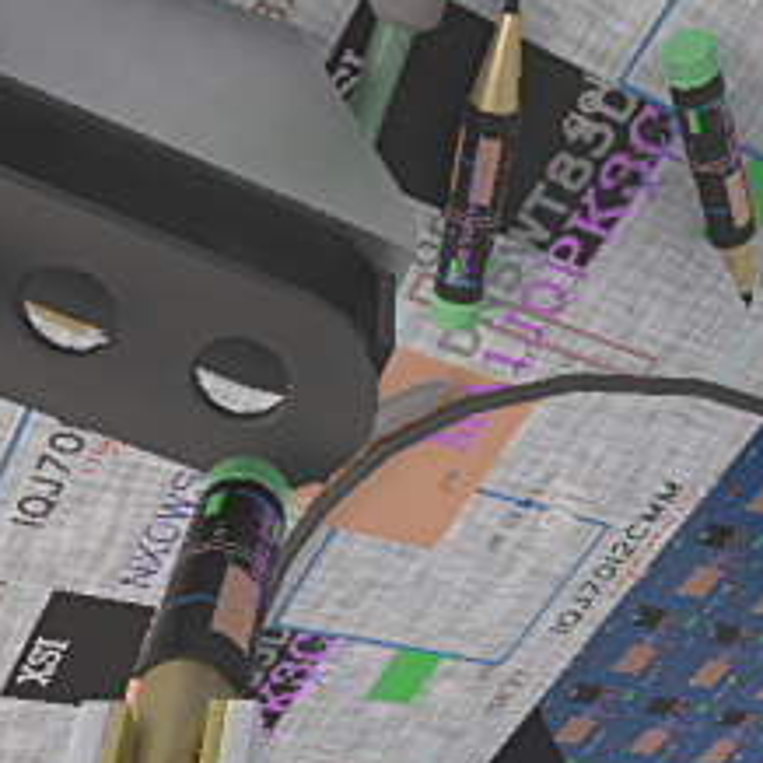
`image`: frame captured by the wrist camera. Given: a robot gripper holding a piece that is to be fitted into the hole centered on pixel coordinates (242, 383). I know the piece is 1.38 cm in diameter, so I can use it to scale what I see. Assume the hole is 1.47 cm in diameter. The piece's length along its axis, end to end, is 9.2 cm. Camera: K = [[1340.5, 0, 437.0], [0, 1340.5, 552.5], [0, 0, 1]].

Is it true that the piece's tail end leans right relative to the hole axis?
no
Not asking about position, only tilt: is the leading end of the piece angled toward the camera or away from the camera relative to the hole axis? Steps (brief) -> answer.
If it were straight, the piece would be seen about 34° from end-on
It's seen about 24° from end-on
Its tail end leans 34 - 24 = 10° toward the camera, so its leading end points away from the camera
Answer: away
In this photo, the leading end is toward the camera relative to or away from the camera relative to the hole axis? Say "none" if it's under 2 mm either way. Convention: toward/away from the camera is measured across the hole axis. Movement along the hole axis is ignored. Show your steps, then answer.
Leading end at (246, 495), hole at (242, 383)
Gap along the axis ≈ 8.7 mm
Pushed straight in, it lands at (252, 466)
Its miss has a component of 79.2 px away from the camera
Scale that way ≈ 5.34 px/mm
Offset = 79.2 / 5.34 = 14.8 mm
Answer: away
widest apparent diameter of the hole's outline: 95 px
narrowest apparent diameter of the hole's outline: 81 px
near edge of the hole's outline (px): (250, 342)
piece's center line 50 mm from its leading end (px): (201, 651)
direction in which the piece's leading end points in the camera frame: [-0.02, -0.43, 0.90]
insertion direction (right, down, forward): [-0.01, -0.59, 0.81]
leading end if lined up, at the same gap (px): (236, 411)
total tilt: 11°
